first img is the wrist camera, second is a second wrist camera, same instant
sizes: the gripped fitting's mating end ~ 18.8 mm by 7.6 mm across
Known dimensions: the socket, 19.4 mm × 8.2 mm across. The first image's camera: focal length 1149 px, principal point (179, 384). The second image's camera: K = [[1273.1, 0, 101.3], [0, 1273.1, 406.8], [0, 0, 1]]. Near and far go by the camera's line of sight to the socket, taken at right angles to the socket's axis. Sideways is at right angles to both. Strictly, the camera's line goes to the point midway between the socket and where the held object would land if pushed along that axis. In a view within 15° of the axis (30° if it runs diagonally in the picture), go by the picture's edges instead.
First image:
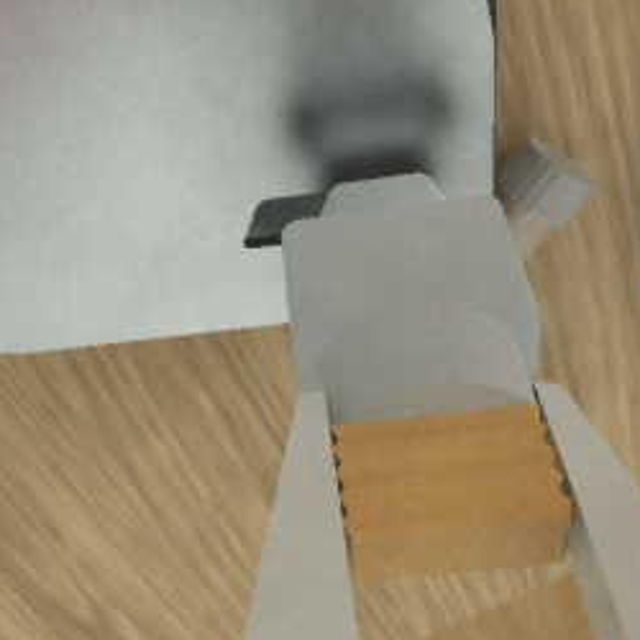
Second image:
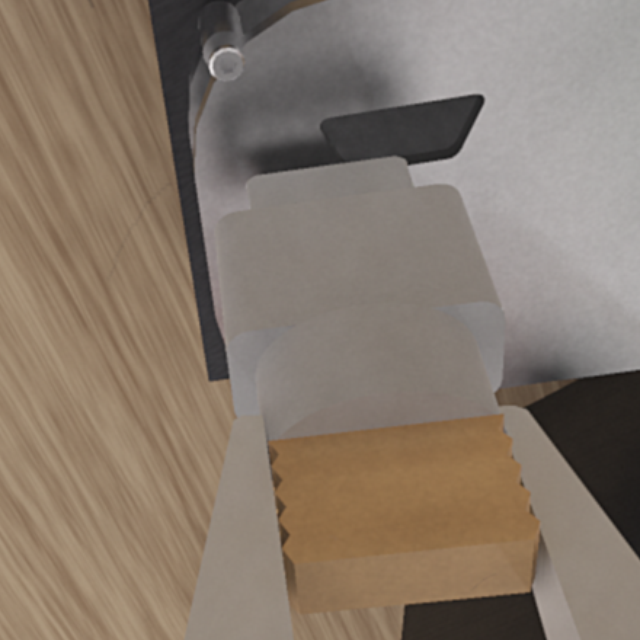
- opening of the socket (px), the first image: (308, 218)
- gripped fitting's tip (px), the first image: (380, 201)
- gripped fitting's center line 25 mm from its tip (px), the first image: (406, 317)
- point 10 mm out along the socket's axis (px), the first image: (313, 262)
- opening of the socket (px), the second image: (402, 136)
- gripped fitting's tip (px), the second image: (326, 191)
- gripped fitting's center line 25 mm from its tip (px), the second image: (355, 320)
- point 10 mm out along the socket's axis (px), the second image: (419, 178)
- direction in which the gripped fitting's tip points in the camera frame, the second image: [0.01, -0.67, 0.74]
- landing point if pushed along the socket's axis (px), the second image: (322, 177)
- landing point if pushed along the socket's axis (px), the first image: (378, 186)

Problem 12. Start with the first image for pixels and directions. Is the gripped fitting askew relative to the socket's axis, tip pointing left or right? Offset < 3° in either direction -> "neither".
neither

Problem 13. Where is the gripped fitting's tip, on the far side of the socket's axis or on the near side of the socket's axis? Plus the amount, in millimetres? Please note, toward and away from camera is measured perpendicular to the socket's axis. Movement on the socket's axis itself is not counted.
3.5 mm to the near side

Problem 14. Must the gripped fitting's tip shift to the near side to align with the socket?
no

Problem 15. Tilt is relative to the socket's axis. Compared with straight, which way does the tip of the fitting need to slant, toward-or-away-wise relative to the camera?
Toward the camera

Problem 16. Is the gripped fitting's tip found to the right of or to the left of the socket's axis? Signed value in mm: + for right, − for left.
10.0

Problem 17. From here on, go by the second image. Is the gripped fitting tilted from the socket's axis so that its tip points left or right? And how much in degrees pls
2° right

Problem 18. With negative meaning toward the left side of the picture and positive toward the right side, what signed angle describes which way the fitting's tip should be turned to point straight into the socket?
-2°

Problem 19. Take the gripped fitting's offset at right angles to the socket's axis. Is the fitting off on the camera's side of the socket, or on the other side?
the other side

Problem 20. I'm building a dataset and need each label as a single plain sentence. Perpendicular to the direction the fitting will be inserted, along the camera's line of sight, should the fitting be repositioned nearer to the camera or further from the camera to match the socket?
It should be repositioned nearer to the camera.
